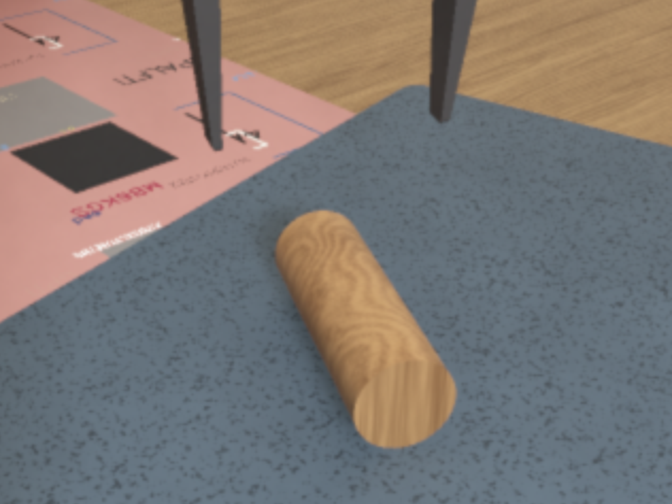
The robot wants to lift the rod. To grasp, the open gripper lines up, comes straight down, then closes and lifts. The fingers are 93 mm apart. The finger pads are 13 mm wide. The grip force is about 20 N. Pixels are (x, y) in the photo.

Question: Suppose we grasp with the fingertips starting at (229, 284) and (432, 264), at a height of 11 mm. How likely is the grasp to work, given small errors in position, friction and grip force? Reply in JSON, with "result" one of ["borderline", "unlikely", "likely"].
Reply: {"result": "likely"}
